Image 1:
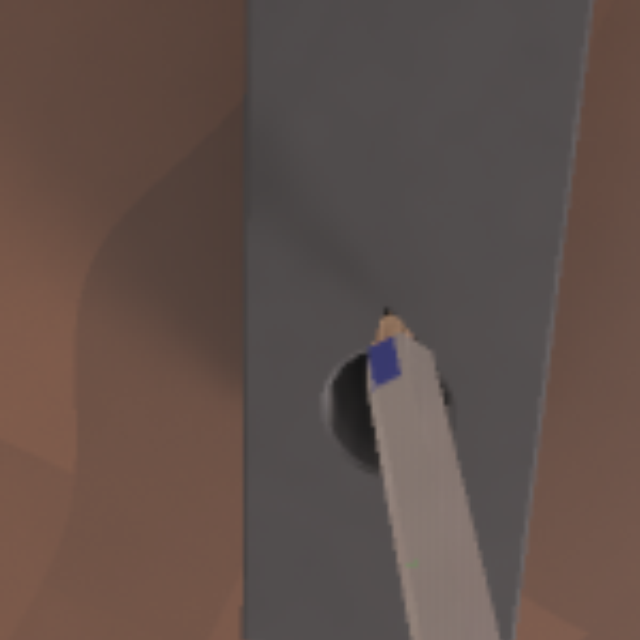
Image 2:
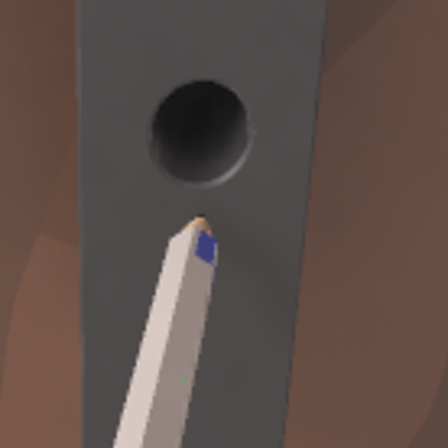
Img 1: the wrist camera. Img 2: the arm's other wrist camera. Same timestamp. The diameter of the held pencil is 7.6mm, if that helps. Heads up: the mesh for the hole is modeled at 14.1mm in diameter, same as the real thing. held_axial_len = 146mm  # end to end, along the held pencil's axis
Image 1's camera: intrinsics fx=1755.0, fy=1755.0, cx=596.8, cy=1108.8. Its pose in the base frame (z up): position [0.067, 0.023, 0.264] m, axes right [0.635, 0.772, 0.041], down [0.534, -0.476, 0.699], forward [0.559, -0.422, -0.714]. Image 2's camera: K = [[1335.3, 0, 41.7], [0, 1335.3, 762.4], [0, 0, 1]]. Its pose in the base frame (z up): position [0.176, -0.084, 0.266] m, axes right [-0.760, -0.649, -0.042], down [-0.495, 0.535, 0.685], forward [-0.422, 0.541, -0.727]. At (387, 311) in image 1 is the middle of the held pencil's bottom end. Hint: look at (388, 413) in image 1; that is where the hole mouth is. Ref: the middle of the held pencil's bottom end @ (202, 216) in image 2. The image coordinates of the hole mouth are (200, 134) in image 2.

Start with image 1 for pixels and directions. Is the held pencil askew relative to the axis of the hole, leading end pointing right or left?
left
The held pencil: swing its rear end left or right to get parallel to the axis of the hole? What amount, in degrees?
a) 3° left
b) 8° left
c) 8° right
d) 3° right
b
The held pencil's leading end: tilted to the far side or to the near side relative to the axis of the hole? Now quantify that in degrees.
1° to the near side
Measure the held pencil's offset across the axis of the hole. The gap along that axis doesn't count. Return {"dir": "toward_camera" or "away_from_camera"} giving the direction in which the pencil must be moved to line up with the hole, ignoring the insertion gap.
{"dir": "away_from_camera"}
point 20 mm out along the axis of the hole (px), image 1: (380, 491)
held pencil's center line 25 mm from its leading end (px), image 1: (408, 414)
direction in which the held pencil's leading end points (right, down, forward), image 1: [-0.17, -0.72, 0.67]
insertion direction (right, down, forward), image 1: [-0.04, -0.70, 0.71]
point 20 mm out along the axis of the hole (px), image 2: (207, 186)
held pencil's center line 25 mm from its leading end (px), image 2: (186, 282)
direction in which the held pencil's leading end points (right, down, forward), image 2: [0.17, -0.66, 0.73]
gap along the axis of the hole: 0 mm
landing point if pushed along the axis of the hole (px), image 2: (201, 215)
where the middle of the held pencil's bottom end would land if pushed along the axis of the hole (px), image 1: (387, 310)
